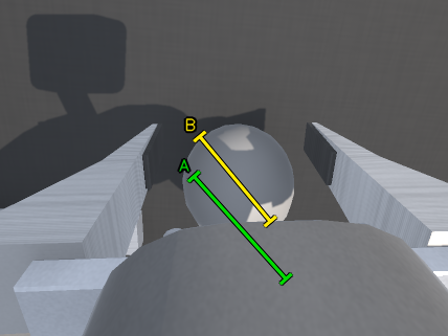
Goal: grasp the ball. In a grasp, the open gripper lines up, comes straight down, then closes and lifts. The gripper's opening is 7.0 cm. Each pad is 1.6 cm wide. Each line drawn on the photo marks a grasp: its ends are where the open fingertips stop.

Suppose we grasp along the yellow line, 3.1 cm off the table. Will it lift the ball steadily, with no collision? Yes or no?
Yes
